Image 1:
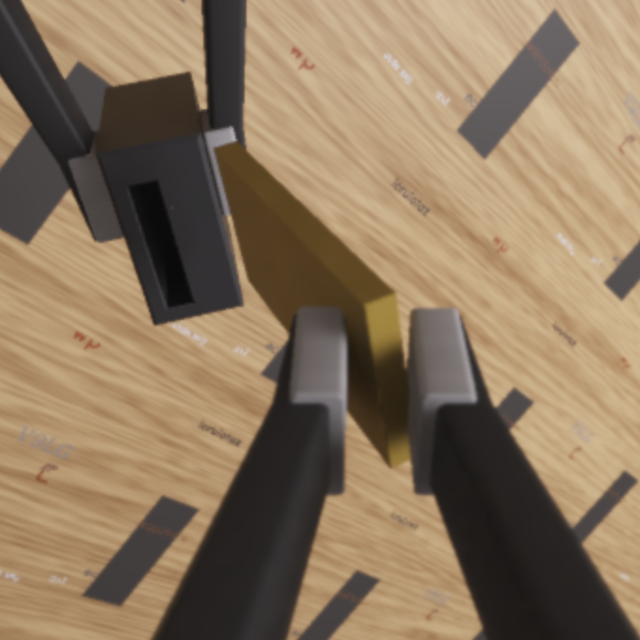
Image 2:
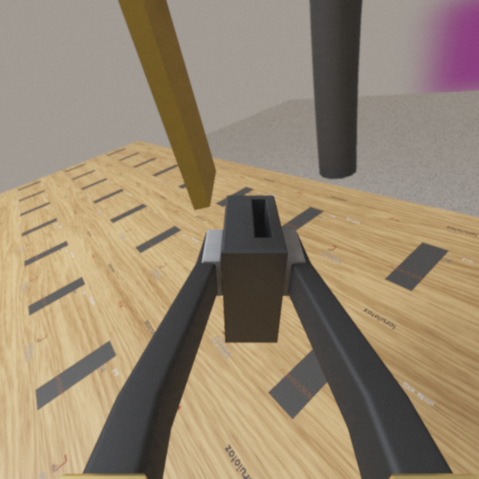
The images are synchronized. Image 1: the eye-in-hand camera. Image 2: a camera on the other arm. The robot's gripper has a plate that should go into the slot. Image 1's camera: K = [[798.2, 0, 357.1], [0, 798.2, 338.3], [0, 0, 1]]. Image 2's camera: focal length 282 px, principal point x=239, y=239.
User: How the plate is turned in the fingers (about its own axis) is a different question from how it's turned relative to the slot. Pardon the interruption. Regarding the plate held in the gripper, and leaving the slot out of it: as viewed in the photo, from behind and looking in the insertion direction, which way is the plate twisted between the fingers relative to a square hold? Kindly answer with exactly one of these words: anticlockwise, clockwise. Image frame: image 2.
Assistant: anticlockwise

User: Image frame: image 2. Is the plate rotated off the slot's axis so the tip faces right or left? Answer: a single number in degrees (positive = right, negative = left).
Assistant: 13

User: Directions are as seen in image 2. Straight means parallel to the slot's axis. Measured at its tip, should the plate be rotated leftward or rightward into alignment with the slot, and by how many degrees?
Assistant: Leftward, 13°

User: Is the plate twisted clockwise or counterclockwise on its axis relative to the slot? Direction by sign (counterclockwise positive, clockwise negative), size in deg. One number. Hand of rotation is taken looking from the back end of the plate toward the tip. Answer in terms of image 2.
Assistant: 1

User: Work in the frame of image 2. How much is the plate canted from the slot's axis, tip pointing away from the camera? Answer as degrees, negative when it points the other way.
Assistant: -1

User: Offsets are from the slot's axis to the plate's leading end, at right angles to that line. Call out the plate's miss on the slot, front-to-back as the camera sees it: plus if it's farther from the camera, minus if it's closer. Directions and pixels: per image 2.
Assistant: -14.2 mm

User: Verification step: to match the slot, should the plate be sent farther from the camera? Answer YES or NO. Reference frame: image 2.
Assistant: YES
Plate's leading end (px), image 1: x=242, y=213
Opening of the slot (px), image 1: x=162, y=248
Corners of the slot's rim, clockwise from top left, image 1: x=127, y=187, x=156, y=181, x=192, y=303, x=167, y=309
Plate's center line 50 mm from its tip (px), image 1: x=324, y=308
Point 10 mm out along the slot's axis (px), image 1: x=162, y=266
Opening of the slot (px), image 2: x=261, y=215
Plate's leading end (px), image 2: x=206, y=188
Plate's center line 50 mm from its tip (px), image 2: x=158, y=37
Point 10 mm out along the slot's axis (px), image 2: x=261, y=196
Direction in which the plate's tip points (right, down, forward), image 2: [0.23, 0.82, 0.53]
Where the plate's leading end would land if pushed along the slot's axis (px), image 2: x=209, y=231
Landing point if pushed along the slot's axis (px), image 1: x=234, y=181
